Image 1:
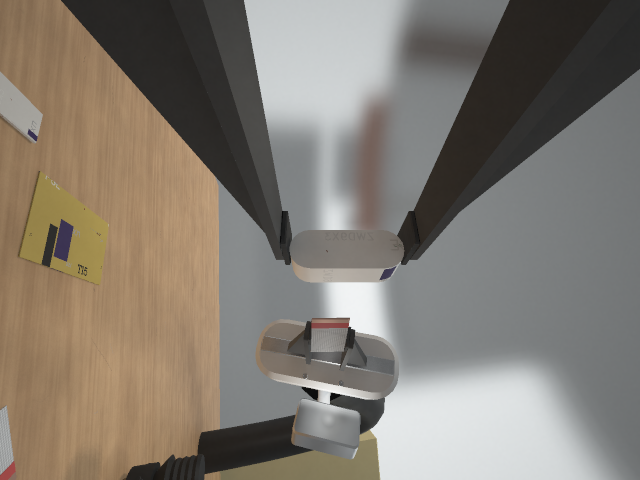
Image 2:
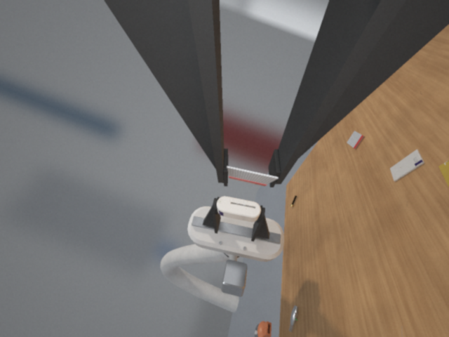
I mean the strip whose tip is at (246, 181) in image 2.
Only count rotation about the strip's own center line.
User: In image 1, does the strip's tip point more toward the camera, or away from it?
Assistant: Toward
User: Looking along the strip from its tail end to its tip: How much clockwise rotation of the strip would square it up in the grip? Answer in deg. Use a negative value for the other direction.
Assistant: -12
